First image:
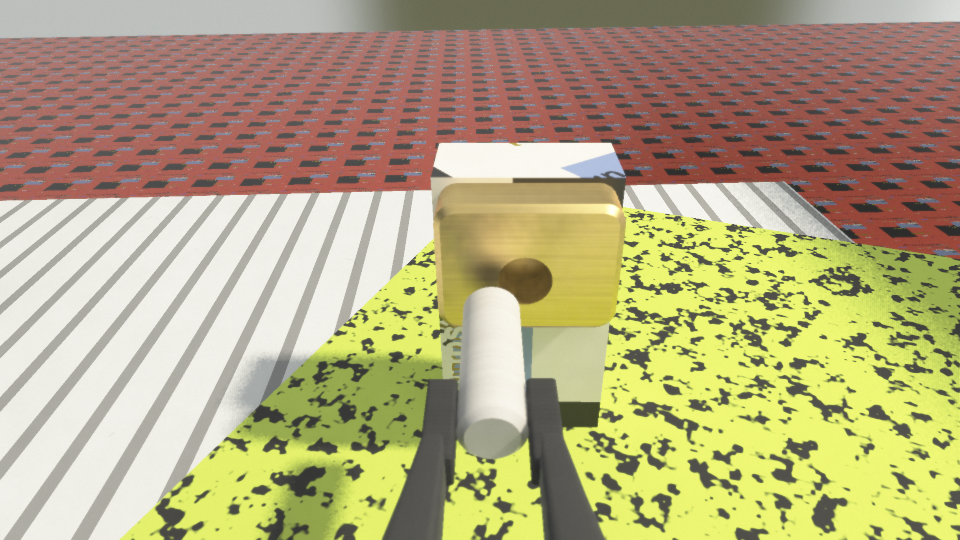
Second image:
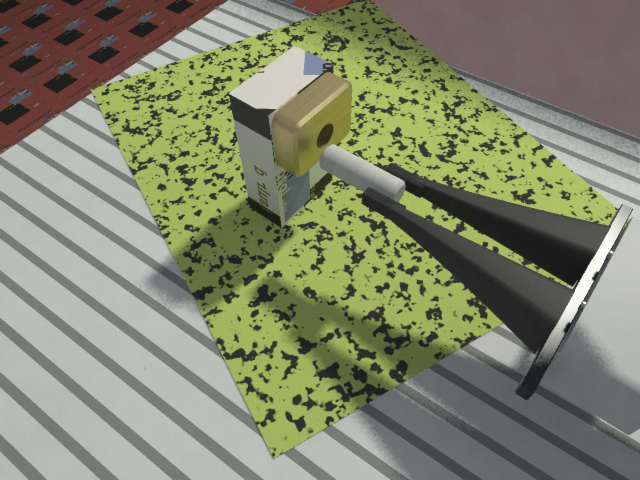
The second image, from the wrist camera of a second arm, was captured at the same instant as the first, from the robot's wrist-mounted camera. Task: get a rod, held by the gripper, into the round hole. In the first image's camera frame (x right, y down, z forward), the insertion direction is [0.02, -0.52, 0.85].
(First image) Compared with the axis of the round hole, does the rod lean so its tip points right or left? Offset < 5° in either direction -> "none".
none
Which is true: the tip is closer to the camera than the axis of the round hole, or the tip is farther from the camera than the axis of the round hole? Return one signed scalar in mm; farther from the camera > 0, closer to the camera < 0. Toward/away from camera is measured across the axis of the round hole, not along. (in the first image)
3
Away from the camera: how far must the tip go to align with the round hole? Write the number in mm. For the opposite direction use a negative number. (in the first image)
-3
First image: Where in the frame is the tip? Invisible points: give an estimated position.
[491, 307]
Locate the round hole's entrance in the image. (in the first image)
[525, 281]
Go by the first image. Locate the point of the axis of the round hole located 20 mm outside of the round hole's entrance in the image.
[527, 321]
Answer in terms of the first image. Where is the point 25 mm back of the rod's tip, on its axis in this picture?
[491, 363]
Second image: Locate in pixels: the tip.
[325, 155]
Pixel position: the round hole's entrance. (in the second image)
[325, 136]
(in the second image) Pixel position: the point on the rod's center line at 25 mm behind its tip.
[360, 174]
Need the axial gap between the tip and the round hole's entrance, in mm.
8
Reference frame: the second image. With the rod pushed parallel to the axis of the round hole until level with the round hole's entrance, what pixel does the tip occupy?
[314, 149]
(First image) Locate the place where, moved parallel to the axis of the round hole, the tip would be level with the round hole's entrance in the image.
[491, 291]
